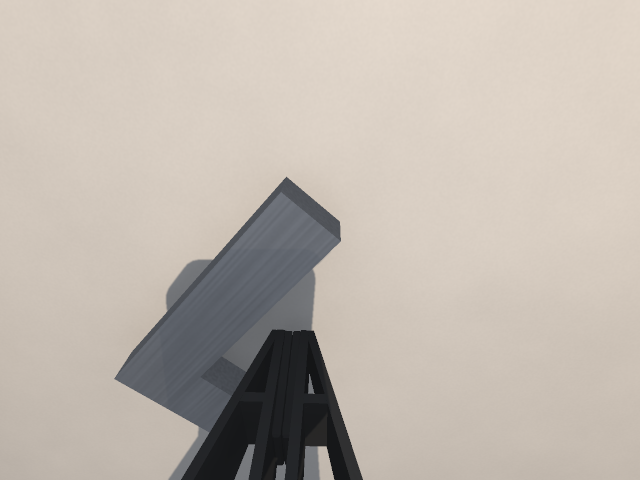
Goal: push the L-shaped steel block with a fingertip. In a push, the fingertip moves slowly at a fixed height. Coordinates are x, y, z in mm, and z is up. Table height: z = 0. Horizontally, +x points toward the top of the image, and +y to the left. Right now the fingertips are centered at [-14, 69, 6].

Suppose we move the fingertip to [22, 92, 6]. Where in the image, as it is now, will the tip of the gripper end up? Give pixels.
[202, 236]

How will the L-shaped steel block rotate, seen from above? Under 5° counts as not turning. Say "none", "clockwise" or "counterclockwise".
counterclockwise

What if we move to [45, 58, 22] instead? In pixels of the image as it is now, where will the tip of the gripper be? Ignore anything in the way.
[336, 162]
